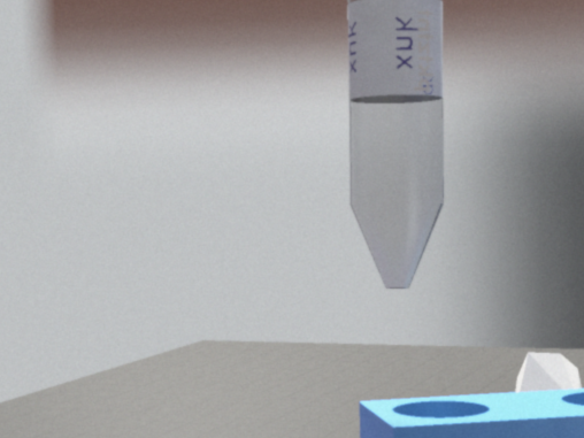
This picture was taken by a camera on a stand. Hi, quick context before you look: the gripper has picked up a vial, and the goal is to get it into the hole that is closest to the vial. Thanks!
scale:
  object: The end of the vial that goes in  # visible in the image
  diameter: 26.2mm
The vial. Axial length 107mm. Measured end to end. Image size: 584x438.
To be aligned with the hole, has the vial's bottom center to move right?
Yes
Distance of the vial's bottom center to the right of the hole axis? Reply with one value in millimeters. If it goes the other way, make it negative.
-11.5
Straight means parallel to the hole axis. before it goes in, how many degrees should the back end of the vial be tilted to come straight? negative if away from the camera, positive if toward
+3°
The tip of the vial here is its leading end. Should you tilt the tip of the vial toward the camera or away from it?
away
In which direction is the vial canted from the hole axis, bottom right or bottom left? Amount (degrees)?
Left, 1°
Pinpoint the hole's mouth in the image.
(440, 409)
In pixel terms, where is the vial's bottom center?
(397, 287)
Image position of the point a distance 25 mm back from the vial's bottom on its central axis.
(396, 199)
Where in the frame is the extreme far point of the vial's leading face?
(397, 287)
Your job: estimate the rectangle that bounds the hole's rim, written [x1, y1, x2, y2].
[392, 400, 489, 418]
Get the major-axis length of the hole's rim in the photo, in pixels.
97 px
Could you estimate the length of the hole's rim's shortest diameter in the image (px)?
18 px
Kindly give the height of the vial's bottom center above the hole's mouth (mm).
35.4 mm
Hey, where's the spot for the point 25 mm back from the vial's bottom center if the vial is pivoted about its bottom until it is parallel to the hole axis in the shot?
(395, 199)
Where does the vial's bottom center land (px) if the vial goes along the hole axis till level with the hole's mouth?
(400, 411)
